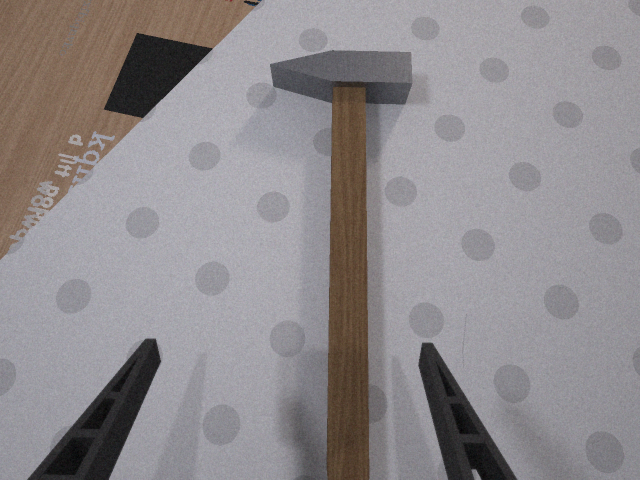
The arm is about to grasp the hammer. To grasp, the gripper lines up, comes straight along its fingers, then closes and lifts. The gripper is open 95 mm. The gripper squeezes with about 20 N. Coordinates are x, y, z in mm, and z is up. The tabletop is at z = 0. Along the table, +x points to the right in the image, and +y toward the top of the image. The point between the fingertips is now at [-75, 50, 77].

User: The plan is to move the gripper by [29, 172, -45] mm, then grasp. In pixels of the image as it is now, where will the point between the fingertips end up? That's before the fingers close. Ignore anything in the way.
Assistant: [350, 46]

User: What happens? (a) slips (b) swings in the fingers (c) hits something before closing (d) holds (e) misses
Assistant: e

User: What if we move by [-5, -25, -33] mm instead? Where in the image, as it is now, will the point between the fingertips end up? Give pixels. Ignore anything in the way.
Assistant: [281, 415]

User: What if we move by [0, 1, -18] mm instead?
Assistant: [292, 351]

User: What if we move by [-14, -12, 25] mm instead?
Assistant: [237, 392]

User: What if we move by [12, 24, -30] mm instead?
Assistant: [321, 298]

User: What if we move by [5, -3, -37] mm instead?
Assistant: [306, 359]

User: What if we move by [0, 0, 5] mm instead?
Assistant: [288, 351]
